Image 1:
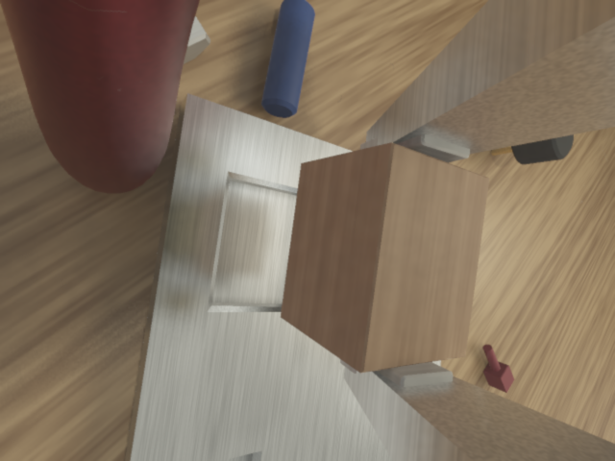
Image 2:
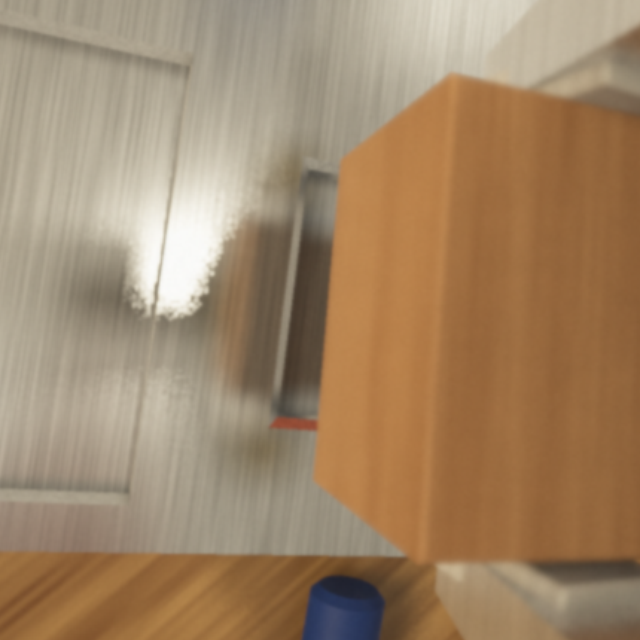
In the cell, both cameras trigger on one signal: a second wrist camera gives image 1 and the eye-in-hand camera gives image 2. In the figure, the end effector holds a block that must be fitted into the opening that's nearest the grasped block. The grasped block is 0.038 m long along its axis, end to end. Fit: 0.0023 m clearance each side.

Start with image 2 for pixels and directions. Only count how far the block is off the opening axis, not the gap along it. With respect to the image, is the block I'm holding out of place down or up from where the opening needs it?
down

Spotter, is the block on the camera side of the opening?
Yes

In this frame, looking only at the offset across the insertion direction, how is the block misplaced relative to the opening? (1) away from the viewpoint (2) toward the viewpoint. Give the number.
2

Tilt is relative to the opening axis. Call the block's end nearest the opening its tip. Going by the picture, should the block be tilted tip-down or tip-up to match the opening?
tip-up

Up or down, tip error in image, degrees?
Down 3°

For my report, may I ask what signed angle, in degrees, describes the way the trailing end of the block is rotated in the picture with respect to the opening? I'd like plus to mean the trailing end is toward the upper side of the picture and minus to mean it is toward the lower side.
+3°
